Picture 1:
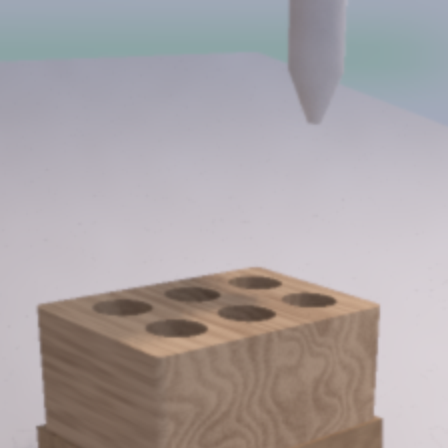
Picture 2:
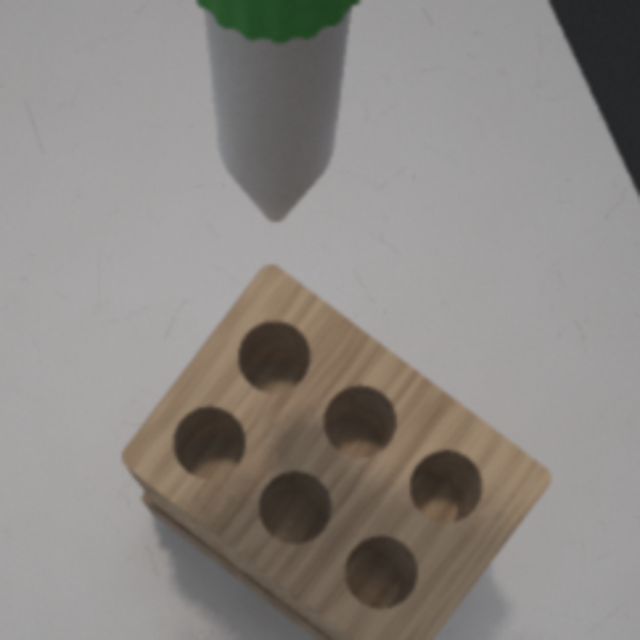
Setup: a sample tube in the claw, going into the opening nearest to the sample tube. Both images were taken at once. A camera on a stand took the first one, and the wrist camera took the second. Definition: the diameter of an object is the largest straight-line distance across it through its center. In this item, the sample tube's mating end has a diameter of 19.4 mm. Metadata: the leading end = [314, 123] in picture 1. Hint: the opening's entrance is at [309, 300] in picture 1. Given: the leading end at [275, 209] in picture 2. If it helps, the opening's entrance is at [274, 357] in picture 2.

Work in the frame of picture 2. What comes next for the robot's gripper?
It's lined up and straight, so slide it straight in.
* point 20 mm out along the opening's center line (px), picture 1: [310, 246]
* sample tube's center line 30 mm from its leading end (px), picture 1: [317, 31]
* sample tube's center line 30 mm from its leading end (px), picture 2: [276, 72]
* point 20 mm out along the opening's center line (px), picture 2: [274, 322]
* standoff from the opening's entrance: 63.5 mm
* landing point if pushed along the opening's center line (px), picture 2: [274, 357]
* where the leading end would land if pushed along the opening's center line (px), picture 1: [308, 300]
